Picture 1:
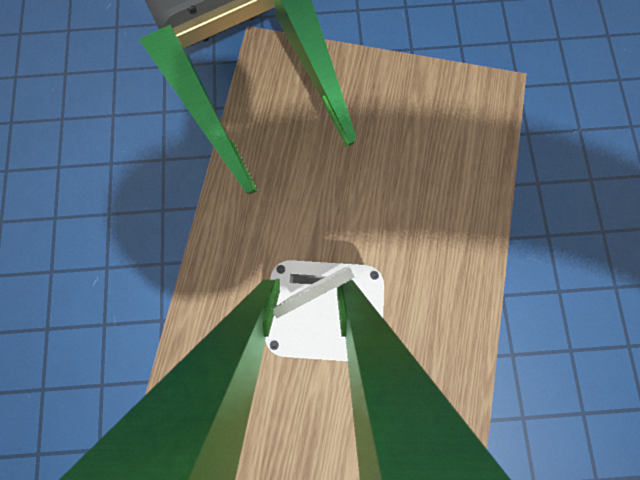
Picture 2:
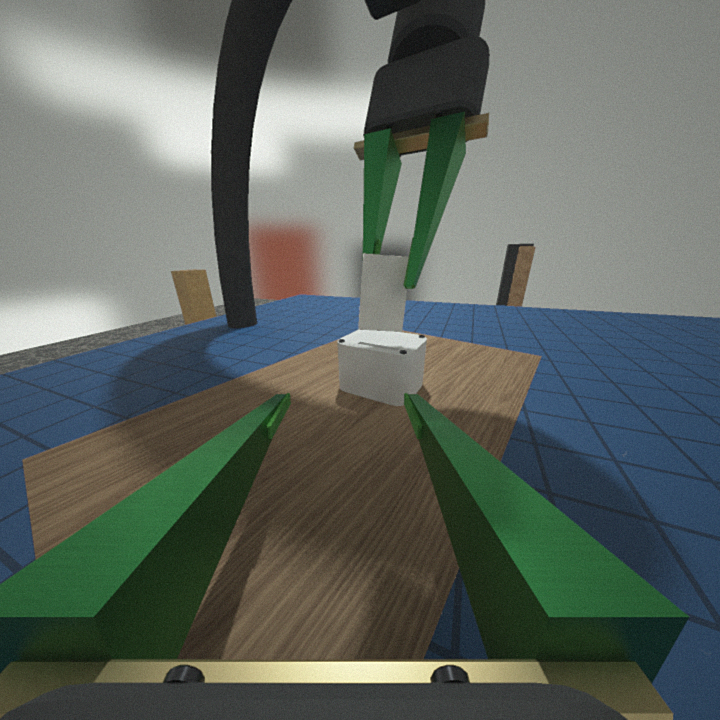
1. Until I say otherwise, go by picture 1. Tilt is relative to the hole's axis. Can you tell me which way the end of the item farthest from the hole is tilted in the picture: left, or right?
Left
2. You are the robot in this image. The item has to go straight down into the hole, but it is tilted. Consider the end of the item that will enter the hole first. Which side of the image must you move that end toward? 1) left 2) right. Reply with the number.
1
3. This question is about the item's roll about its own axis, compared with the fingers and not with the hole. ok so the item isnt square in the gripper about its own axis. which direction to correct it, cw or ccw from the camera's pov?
cw
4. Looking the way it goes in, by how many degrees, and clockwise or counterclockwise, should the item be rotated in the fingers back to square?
It should be rotated 28° clockwise back to square.
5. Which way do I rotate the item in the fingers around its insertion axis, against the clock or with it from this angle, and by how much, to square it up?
With the clock, 28°
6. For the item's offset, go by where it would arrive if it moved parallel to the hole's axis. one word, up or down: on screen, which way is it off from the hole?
down
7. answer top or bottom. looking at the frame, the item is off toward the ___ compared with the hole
bottom
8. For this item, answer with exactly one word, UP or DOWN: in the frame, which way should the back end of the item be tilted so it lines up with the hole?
UP
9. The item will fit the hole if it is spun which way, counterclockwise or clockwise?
clockwise
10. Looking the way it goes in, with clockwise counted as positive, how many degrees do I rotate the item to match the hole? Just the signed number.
+32
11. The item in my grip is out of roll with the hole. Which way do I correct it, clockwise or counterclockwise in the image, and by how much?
Clockwise, by 32°.
